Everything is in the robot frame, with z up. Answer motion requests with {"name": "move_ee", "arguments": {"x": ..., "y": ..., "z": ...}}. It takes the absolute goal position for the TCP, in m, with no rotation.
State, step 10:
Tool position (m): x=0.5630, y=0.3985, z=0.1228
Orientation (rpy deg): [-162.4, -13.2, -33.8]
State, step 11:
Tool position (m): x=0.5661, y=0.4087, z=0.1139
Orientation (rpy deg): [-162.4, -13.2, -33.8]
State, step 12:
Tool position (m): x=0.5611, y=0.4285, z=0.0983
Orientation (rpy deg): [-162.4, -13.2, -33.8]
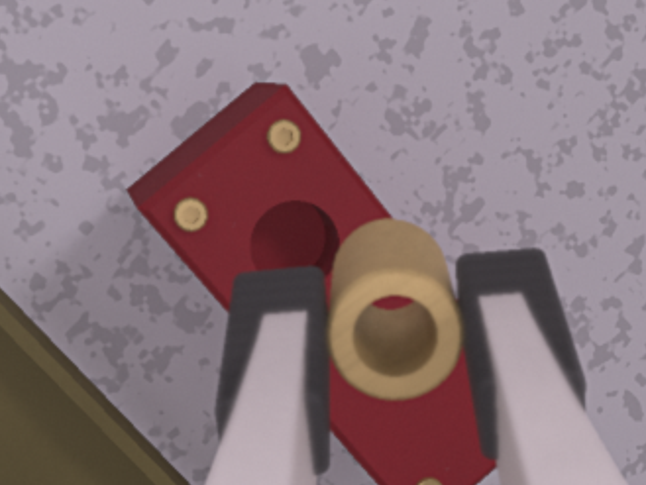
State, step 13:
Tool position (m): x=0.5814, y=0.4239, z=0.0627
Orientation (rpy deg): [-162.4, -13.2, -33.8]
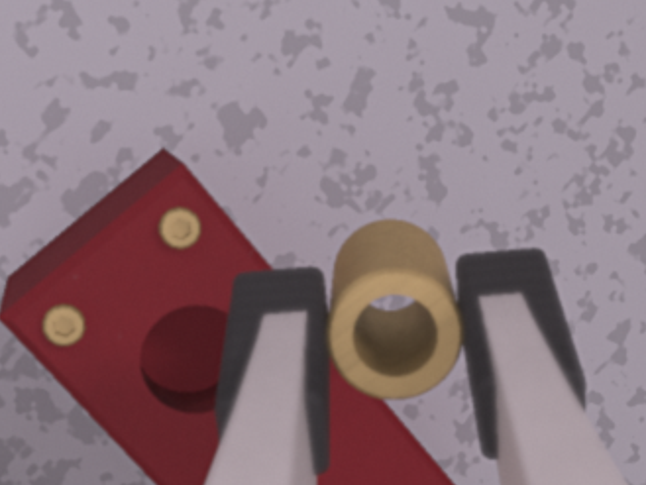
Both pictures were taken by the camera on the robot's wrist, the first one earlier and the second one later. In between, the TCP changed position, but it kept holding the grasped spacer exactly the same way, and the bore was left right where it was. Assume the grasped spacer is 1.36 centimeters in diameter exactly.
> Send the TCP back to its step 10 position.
{"name": "move_ee", "arguments": {"x": 0.5630, "y": 0.3985, "z": 0.1228}}
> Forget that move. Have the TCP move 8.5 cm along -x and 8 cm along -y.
{"name": "move_ee", "arguments": {"x": 0.4964, "y": 0.3439, "z": 0.0627}}
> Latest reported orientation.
[-162.4, -13.2, -33.8]
